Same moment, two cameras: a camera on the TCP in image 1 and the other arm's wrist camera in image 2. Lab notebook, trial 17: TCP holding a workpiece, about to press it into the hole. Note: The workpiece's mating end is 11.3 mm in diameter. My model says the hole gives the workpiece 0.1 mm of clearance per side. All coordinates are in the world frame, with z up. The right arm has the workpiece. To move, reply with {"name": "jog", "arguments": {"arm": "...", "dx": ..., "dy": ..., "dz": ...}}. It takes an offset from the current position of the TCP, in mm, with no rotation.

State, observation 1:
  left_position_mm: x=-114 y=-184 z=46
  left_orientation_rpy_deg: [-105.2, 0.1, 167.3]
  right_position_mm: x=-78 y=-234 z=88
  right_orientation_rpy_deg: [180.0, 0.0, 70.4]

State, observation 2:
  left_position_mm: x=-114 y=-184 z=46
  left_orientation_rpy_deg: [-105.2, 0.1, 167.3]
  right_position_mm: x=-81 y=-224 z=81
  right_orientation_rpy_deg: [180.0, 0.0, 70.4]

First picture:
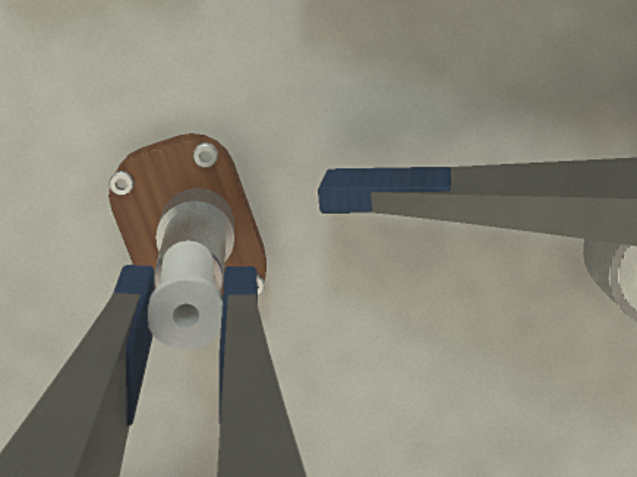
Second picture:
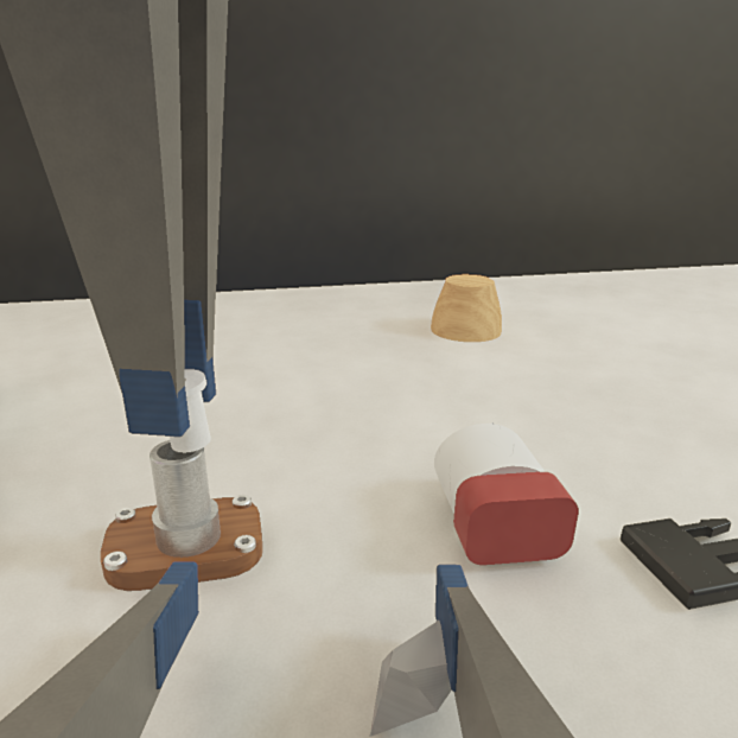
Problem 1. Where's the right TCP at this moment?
x=-81 y=-224 z=81
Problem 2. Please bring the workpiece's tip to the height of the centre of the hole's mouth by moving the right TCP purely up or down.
{"name": "jog", "arguments": {"arm": "right", "dx": 0, "dy": 0, "dz": -3}}
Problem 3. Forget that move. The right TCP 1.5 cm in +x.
{"name": "jog", "arguments": {"arm": "right", "dx": 15, "dy": 0, "dz": 0}}
